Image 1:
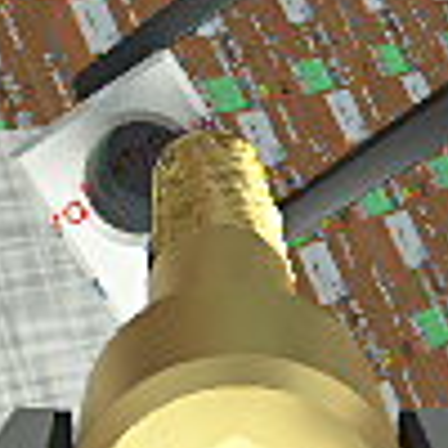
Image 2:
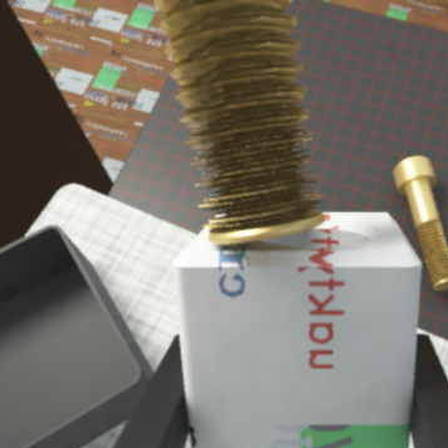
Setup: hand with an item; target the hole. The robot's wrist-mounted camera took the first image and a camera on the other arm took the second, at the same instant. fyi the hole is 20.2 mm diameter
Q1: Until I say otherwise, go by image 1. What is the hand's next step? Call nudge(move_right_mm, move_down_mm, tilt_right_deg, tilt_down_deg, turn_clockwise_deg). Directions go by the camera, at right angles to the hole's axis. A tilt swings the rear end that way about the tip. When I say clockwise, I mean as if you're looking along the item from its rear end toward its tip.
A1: nudge(-12.3, -0.4, 0, -11, 0)
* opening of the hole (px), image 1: [139, 178]
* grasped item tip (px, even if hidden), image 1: [209, 182]
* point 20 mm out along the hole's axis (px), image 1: [134, 190]
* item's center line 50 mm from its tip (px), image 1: [219, 289]
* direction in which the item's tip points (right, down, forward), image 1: [0.00, -0.21, 0.98]
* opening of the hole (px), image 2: [313, 229]
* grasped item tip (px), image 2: [267, 231]
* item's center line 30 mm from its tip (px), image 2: [230, 29]
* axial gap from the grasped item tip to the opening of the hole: 1.9 mm
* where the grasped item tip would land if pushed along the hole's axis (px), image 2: [268, 243]
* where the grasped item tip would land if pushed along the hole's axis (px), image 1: [209, 180]
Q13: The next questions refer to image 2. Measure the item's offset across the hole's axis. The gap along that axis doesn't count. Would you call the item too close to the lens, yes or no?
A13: Yes
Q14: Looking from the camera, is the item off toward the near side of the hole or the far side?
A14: Near side
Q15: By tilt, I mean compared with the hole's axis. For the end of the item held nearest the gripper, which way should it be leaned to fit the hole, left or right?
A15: right
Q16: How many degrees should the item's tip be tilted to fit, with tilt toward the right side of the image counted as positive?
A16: -9°
